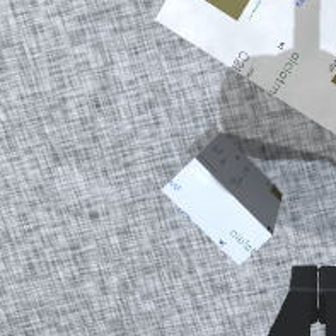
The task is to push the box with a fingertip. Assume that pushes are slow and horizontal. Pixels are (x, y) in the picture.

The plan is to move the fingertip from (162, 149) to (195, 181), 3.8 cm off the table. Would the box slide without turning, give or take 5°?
No
